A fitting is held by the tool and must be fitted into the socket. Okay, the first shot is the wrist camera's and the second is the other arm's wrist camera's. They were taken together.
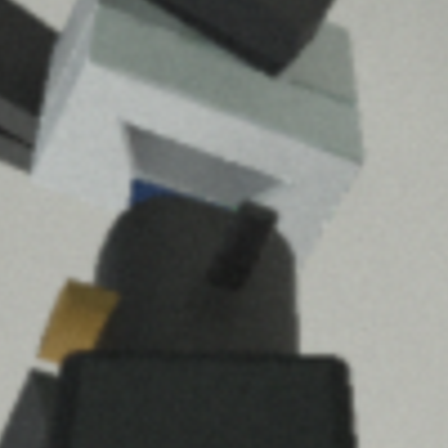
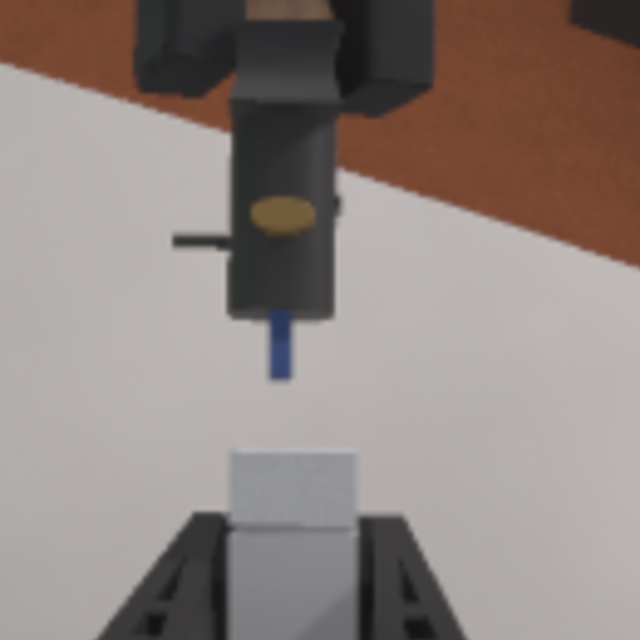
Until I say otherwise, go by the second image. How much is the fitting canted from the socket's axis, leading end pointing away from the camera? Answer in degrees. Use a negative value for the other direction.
0
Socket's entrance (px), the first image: (196, 173)
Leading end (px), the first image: (197, 212)
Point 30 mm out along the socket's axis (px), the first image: (188, 420)
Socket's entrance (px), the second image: (297, 449)
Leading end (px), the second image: (280, 378)
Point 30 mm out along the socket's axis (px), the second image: (300, 199)
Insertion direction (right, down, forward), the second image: [-0.01, 1.00, -0.09]
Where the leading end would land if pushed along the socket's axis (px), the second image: (279, 449)
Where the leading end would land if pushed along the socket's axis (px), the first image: (199, 152)
